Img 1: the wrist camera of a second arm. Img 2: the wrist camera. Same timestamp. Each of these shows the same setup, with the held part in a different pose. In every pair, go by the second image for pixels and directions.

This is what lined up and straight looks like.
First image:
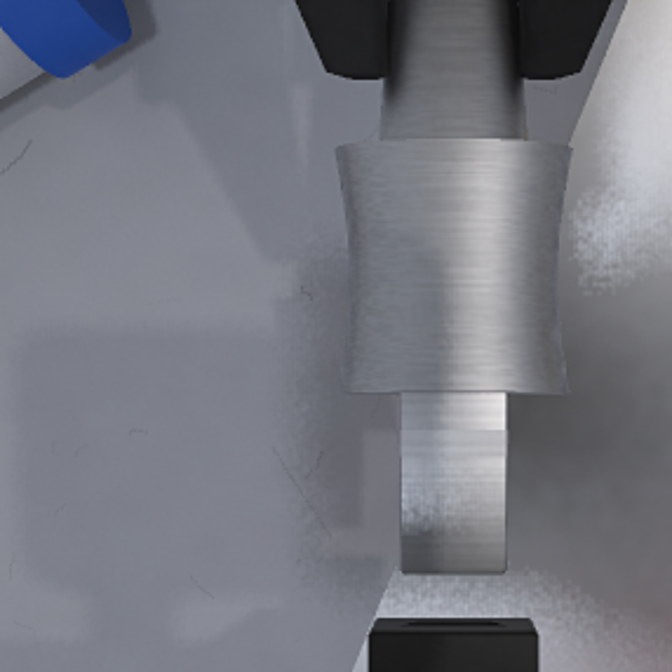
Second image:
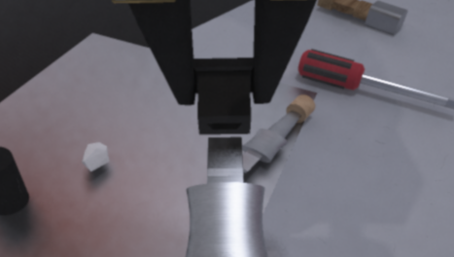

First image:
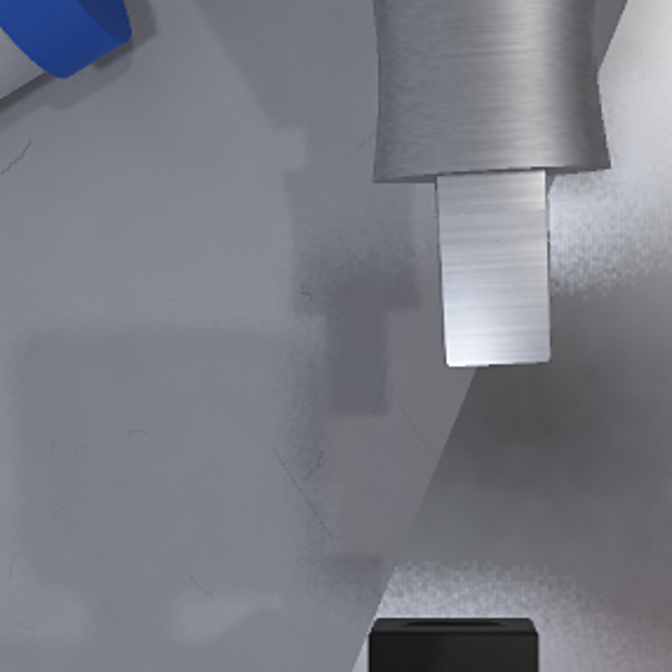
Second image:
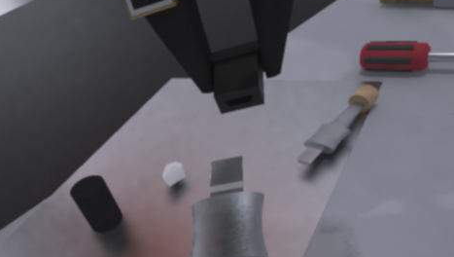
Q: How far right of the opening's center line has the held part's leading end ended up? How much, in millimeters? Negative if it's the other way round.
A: -3.8
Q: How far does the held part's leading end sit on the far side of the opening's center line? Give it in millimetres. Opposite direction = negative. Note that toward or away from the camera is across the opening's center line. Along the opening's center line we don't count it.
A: 2.5
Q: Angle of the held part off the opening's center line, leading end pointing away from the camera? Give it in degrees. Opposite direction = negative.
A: 7
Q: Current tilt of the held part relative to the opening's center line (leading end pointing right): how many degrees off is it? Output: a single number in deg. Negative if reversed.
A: -1
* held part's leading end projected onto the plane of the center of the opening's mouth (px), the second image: [228, 106]
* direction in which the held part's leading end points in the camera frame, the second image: [0.01, -0.77, 0.64]
